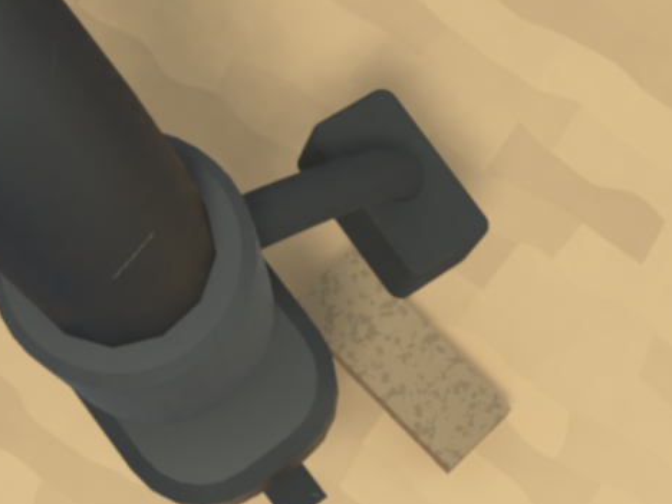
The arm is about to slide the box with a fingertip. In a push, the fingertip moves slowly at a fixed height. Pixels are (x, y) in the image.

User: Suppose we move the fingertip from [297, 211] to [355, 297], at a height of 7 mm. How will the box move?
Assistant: It slides along with almost no turn.
